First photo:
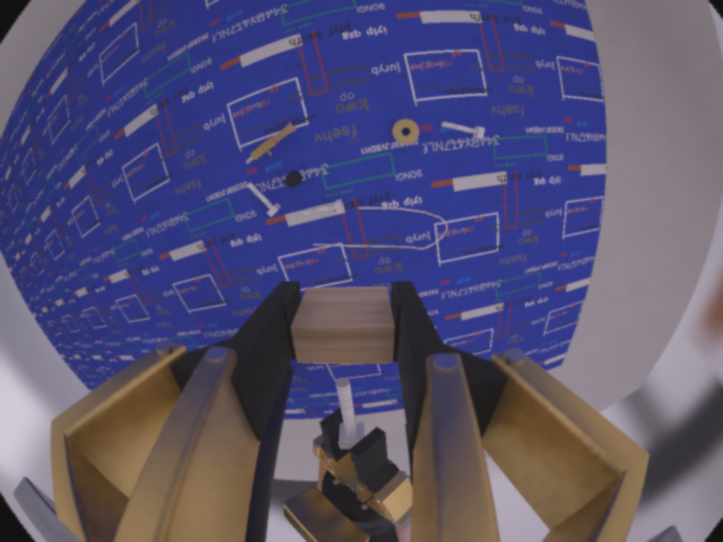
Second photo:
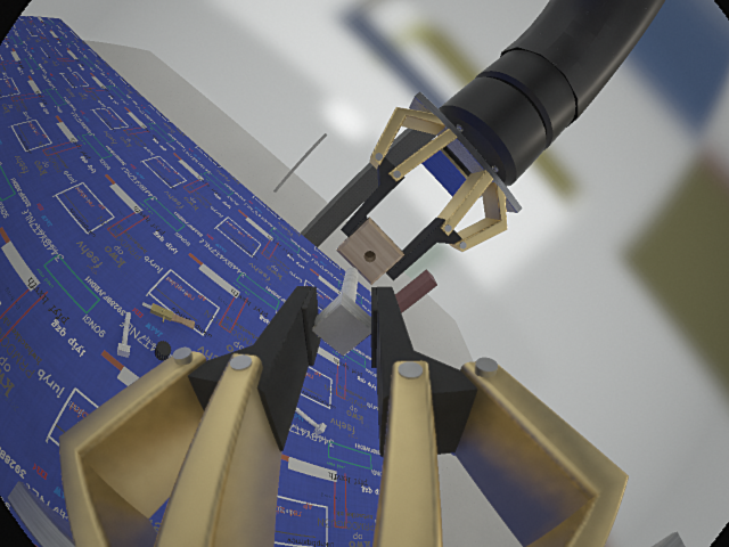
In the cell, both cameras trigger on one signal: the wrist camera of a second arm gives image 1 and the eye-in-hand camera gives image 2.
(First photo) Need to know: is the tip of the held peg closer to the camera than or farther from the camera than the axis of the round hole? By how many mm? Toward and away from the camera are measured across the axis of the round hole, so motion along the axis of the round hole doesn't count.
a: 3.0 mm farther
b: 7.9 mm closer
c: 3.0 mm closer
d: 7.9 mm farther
d
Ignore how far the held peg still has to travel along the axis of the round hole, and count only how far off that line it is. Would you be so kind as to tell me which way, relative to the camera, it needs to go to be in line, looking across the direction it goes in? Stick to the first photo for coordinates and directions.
Toward the camera
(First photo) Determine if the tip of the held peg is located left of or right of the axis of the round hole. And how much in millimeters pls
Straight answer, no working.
left, 4.4 mm
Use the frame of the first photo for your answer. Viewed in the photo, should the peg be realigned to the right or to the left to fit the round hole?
Right
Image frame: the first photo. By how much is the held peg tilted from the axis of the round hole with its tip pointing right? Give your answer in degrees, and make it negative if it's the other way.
-3
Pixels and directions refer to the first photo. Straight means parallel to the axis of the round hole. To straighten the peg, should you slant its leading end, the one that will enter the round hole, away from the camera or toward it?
away
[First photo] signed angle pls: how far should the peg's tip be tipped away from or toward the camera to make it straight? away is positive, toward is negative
+2°
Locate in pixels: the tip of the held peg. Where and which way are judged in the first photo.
(342, 382)
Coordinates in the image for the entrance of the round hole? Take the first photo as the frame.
(350, 339)
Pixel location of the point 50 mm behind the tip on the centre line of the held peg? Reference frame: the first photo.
(352, 435)
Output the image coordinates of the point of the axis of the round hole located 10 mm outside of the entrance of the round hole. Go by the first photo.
(351, 358)
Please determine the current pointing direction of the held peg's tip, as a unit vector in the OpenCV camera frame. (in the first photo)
[-0.04, -0.91, -0.41]
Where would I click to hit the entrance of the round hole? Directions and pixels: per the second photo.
(369, 256)
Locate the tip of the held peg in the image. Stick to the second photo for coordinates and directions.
(352, 273)
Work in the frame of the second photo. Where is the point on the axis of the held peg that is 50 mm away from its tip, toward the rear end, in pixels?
(343, 324)
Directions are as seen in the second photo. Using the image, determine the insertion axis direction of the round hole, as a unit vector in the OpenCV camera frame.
[-0.01, -0.27, 0.96]
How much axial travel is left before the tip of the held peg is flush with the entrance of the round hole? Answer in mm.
31.5 mm
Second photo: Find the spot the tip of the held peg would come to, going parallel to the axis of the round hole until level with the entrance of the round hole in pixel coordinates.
(355, 259)
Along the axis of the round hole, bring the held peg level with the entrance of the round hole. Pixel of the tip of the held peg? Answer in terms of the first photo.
(338, 328)
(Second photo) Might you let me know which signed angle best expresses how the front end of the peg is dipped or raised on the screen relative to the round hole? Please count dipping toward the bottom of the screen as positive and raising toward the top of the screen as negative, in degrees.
-3°
